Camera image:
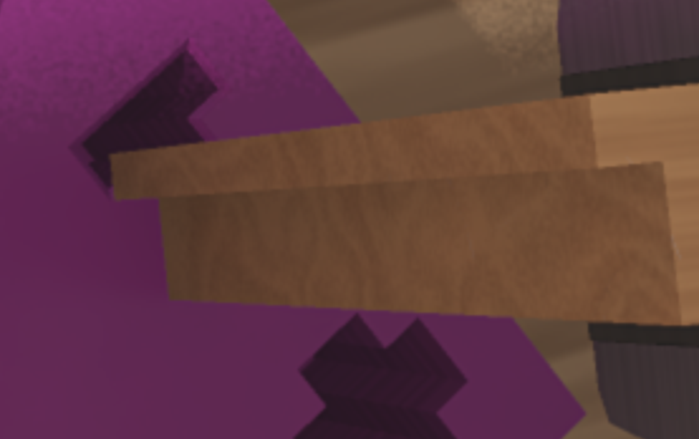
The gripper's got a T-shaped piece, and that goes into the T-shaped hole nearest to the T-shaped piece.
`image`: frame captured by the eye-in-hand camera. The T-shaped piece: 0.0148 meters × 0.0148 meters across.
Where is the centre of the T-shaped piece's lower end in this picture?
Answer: (187, 221)
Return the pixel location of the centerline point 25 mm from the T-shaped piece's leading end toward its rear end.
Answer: (296, 217)
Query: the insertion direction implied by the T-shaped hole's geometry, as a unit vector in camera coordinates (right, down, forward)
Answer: [-0.26, 0.04, 0.97]
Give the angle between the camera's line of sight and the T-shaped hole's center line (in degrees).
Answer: 23
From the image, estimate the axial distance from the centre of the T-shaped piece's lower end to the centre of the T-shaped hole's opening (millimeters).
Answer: 2
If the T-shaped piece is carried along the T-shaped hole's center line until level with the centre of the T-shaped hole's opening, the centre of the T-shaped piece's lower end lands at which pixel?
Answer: (180, 221)
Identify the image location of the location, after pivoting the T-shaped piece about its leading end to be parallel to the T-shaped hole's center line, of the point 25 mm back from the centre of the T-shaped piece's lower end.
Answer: (302, 224)
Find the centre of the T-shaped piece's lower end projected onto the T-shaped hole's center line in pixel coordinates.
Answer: (189, 157)
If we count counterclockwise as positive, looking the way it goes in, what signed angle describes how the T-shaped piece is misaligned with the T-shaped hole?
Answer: -35°
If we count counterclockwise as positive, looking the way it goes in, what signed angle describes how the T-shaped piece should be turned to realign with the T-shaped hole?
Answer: 35°
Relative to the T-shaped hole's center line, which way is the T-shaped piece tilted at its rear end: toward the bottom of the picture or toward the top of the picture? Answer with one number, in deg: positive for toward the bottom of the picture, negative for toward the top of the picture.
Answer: -1
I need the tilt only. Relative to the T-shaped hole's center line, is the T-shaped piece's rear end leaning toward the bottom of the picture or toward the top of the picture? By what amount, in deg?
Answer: 1 deg up
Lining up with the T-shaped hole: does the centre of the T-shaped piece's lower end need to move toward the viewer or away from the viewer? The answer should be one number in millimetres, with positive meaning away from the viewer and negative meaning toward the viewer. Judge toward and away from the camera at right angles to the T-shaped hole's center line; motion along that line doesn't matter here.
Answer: 0
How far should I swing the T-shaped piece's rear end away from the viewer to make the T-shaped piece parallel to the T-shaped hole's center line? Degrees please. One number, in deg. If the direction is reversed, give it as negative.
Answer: 1
